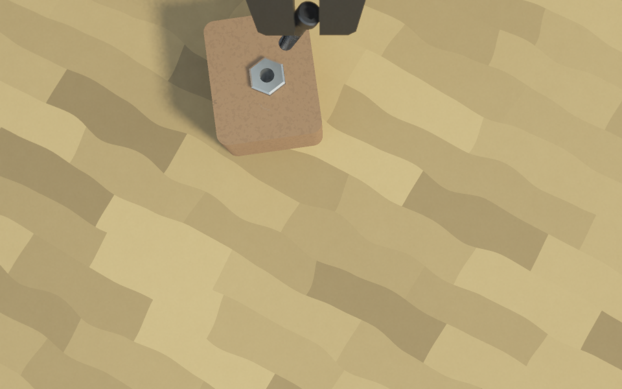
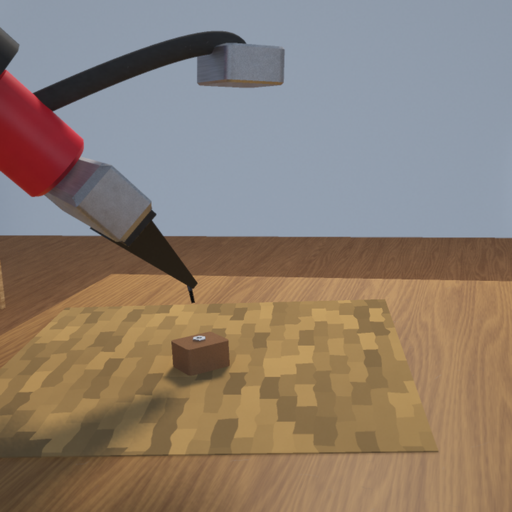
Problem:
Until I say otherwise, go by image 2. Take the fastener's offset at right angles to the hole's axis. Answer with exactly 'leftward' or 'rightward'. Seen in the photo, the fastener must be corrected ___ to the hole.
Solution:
rightward

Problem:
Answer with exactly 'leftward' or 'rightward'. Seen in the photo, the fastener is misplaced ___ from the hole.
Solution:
leftward

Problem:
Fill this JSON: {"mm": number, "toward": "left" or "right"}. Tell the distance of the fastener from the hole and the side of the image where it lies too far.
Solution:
{"mm": 2, "toward": "left"}

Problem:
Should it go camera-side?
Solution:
Yes.

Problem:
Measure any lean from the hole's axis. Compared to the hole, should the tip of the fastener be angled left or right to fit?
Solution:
Left.

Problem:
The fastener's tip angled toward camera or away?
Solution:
toward

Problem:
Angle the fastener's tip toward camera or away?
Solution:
away

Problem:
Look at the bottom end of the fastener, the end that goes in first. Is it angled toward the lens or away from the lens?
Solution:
toward
